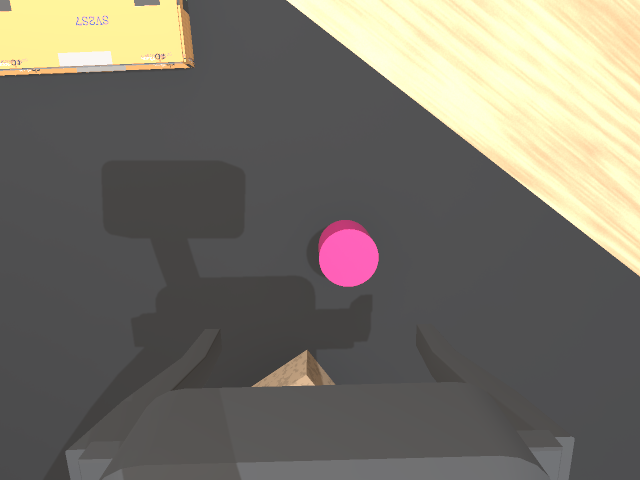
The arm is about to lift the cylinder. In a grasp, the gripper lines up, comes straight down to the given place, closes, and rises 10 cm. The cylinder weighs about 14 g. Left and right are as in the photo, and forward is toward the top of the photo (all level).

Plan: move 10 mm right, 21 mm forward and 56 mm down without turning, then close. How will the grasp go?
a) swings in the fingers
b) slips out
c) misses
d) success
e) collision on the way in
d
